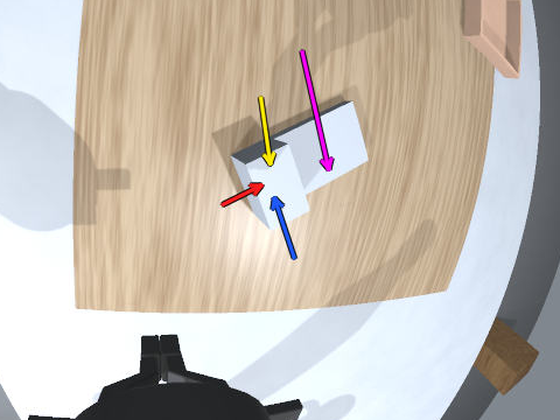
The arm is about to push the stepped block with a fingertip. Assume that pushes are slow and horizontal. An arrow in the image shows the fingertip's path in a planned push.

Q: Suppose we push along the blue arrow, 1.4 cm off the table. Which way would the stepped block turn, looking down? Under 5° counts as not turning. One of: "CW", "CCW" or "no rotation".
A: CW
